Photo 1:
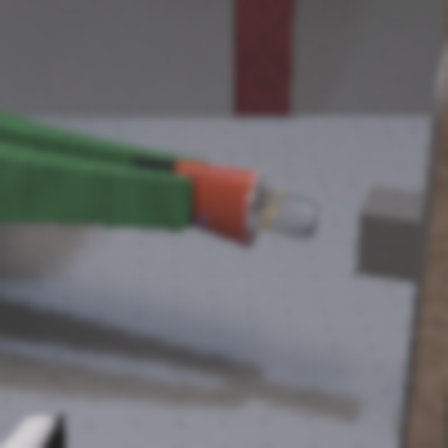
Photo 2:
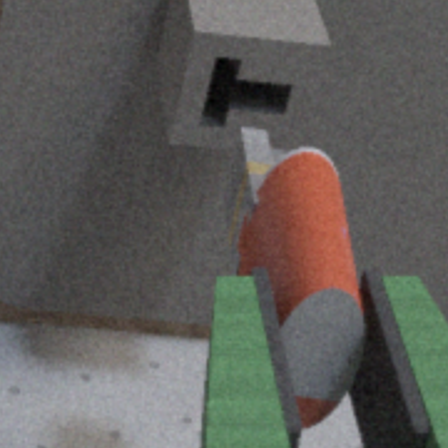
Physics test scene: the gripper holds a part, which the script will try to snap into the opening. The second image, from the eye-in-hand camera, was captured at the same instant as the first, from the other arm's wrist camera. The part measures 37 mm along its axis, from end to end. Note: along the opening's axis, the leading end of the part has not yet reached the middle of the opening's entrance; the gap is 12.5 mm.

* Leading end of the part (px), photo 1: (312, 227)
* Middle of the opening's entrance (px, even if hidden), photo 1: (363, 229)
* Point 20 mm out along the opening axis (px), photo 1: (284, 218)
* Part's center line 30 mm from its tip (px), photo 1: (201, 197)
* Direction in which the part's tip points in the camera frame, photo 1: [0.94, 0.27, -0.22]
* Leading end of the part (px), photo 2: (272, 160)
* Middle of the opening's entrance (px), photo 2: (248, 95)
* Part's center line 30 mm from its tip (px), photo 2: (305, 318)
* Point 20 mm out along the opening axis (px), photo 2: (272, 195)
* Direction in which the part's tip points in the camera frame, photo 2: [0.06, -0.50, 0.86]
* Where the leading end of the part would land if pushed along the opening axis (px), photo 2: (257, 100)
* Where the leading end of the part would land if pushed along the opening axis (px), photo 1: (362, 234)
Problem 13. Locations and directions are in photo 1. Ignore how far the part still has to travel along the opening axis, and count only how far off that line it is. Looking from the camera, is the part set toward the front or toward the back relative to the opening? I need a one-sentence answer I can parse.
It is set toward the front.
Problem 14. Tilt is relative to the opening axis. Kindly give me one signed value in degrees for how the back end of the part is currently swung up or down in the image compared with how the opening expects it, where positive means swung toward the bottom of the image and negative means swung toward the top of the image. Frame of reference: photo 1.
-7°
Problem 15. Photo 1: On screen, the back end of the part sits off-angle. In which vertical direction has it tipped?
Up
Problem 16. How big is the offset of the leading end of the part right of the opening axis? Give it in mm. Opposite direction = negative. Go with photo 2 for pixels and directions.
1.0
